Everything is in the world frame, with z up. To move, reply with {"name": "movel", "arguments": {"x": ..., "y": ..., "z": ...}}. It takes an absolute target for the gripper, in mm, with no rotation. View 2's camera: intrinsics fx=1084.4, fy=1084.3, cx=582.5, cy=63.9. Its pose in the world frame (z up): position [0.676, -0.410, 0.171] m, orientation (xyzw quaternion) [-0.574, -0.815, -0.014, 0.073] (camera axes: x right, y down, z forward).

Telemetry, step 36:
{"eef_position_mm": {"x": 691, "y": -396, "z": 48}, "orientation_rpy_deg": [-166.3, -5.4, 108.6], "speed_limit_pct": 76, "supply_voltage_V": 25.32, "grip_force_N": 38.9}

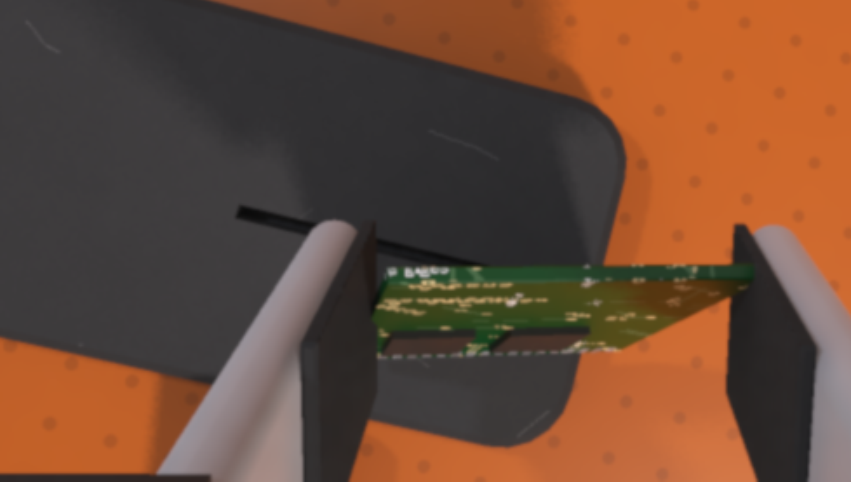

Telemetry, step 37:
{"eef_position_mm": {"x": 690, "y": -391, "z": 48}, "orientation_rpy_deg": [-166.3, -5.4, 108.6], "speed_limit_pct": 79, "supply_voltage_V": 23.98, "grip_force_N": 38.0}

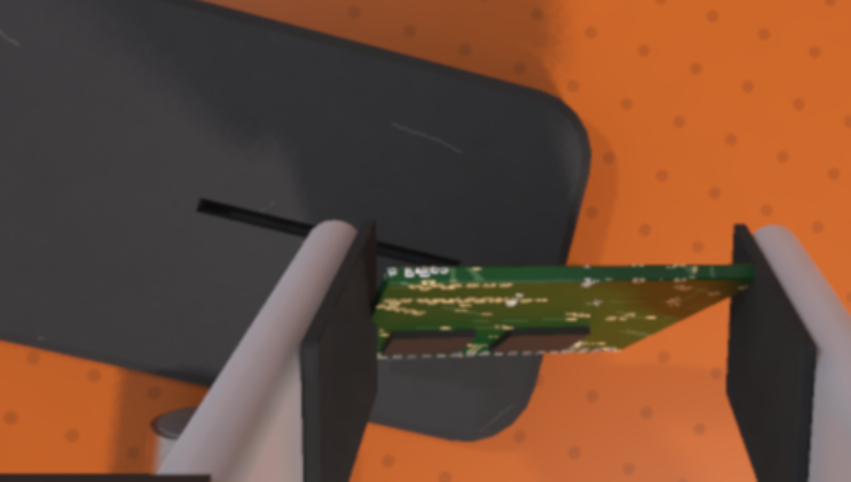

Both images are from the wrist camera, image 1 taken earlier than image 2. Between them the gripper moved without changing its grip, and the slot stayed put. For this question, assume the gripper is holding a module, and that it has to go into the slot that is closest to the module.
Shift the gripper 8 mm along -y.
{"name": "movel", "arguments": {"x": 690, "y": -399, "z": 48}}
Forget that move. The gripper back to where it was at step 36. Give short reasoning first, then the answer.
Now at {"x": 690, "y": -391, "z": 48}
Move by {"x": 1, "y": -5, "z": 0}
x: 690 + 1 = 691
y: -391 - 5 = -396
z: 48 + 0 = 48
Final answer: {"name": "movel", "arguments": {"x": 691, "y": -396, "z": 48}}
